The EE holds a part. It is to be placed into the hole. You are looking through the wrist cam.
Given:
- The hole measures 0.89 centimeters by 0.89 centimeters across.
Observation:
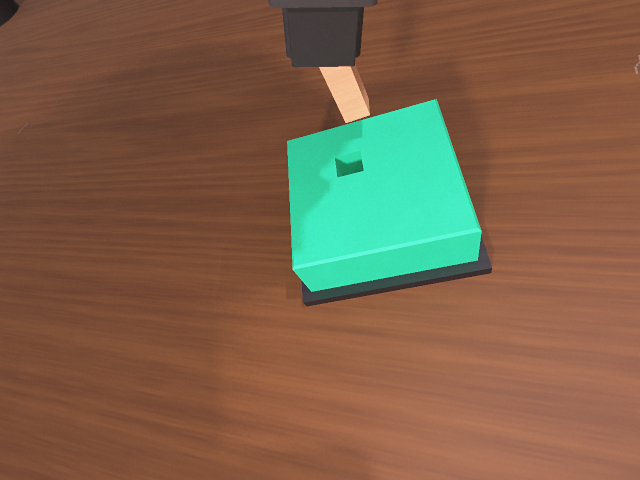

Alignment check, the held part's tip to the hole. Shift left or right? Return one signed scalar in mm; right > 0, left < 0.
-7.8

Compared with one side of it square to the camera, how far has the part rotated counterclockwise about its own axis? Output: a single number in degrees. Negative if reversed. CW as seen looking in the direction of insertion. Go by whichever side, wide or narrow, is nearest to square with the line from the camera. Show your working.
Across its bottom, its midline runs from (347, 115) to (368, 108)
Square to the camera, that would run from (347, 116) to (368, 106)
So it's rolled about 13° clockwise
Answer: -13

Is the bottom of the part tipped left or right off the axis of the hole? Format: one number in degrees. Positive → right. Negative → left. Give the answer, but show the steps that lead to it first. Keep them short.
Bottom at (357, 111)
10 mm back along its center line: (347, 87)
If it were straight, that would be at (351, 87)
The difference has a component of 3.7 px left
At about 3.33 px/mm, that's 3.7 / 3.33 = 1.1 mm
Its back end leans asin(1.1 / 10) = 6° that way, so its bottom points right
Answer: 6

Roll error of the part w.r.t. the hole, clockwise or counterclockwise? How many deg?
Clockwise, 4°

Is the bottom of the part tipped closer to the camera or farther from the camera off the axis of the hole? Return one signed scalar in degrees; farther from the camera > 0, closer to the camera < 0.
-5

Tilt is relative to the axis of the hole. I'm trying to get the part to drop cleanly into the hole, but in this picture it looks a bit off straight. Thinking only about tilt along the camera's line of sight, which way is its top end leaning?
Away from the camera

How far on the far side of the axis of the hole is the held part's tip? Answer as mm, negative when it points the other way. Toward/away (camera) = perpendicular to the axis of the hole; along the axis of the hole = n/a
12.6

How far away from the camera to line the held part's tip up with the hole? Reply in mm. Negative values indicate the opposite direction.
-12.6
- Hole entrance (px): (348, 163)
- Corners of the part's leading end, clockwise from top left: (347, 108), (367, 100), (369, 115), (347, 122)
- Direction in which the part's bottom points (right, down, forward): [0.41, 0.50, 0.76]
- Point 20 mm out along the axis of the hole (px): (333, 119)
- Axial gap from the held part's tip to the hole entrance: 8.4 mm
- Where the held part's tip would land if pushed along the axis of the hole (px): (362, 130)
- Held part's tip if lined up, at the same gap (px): (342, 146)
